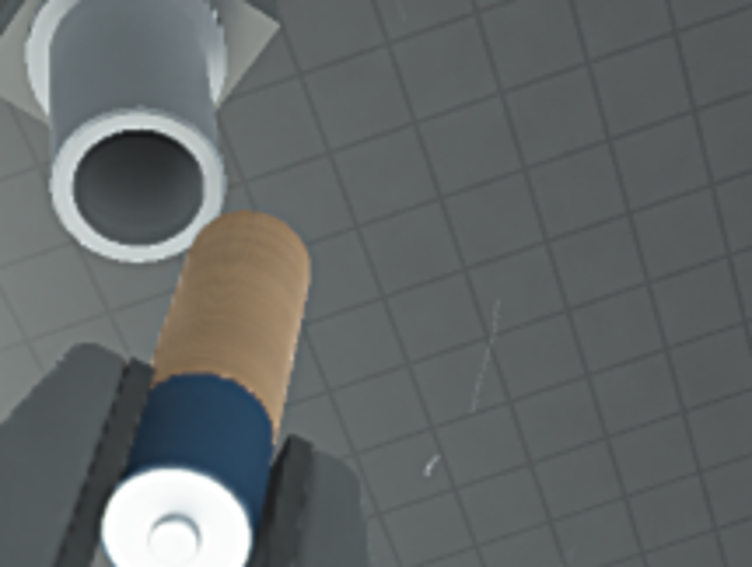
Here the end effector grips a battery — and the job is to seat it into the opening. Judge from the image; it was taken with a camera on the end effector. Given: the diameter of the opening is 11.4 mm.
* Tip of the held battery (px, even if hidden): (249, 266)
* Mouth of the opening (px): (139, 188)
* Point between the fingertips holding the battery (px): (209, 425)
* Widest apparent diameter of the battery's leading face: 119 px
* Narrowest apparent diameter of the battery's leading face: 108 px
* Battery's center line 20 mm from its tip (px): (220, 372)
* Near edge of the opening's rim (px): (130, 129)
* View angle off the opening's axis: 28°
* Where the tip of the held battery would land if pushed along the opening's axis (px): (241, 223)
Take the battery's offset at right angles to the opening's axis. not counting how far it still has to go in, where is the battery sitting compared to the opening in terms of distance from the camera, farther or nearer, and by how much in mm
farther, 4.5 mm
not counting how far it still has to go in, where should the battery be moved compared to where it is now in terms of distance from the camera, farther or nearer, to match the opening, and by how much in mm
nearer, 4.5 mm
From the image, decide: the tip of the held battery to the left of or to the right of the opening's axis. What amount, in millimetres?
8.4 mm right
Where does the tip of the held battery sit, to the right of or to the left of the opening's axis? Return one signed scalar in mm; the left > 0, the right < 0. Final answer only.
-8.4
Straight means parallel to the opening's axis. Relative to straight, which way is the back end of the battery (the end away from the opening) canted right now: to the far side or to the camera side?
Camera side
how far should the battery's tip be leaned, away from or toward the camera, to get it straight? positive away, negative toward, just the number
-8°
